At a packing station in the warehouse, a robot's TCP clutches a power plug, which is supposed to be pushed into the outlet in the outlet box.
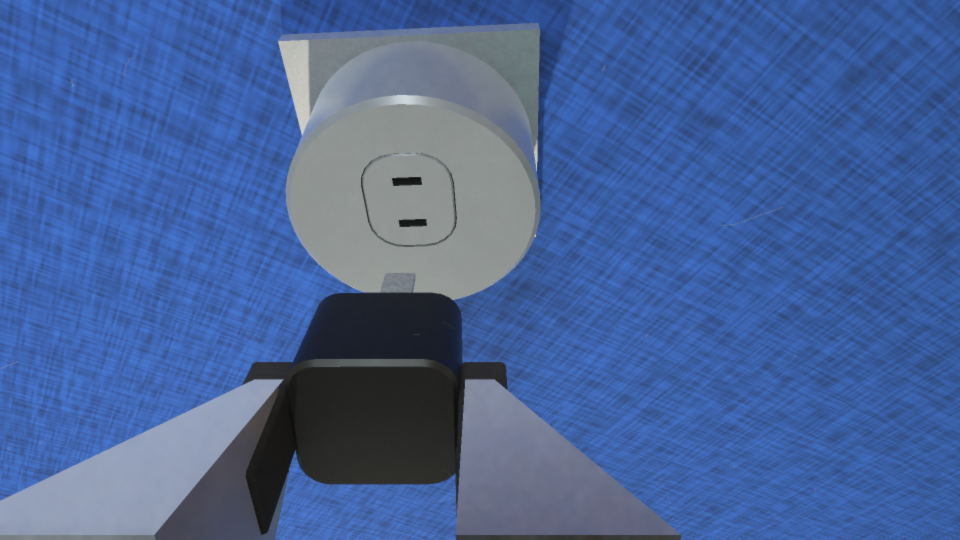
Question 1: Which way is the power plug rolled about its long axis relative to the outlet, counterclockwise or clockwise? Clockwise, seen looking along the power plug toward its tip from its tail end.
Clockwise
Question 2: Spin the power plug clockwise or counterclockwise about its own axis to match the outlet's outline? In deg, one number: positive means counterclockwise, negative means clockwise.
2.5
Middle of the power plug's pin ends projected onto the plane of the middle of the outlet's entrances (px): (412, 214)
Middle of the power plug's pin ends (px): (402, 301)
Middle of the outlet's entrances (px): (410, 202)
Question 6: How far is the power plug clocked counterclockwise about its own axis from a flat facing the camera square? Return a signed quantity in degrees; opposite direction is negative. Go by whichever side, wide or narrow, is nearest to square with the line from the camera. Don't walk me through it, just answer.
13.8
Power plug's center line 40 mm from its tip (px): (375, 424)
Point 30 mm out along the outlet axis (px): (399, 283)
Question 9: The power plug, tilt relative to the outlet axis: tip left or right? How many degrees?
Right, 2.8 degrees
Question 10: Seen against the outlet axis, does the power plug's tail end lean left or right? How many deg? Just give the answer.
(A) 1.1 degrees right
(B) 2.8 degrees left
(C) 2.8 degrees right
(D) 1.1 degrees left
B
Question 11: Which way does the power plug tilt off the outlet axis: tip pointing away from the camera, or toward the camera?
Away
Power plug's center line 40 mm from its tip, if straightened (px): (382, 465)
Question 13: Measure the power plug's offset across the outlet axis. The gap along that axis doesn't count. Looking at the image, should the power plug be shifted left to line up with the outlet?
Yes
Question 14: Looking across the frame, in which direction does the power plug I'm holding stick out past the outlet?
To the right.
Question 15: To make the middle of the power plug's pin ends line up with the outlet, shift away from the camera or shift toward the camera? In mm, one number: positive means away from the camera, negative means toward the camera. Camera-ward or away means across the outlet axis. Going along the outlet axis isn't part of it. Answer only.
-3.6
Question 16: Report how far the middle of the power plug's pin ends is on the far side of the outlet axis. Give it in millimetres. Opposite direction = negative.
3.6
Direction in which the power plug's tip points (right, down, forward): [0.00, -0.45, 0.89]
